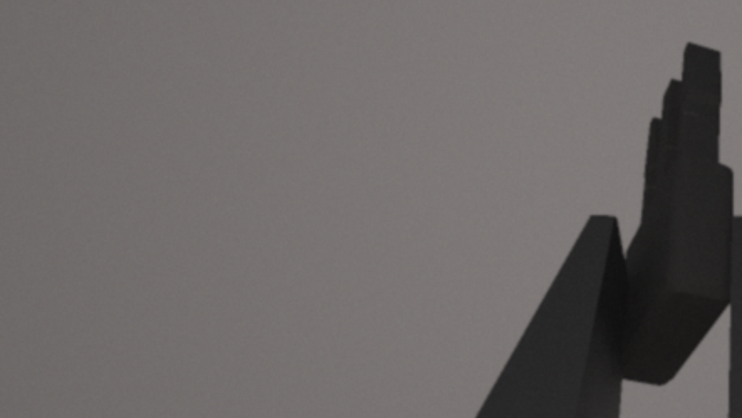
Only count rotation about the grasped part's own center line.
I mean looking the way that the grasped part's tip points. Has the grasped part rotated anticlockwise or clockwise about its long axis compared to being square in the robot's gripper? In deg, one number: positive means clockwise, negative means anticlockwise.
22.1

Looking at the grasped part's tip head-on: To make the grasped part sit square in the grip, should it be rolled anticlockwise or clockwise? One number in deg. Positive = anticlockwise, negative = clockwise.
-22.1

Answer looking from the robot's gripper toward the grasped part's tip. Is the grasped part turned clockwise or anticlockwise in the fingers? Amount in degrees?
22.1° clockwise
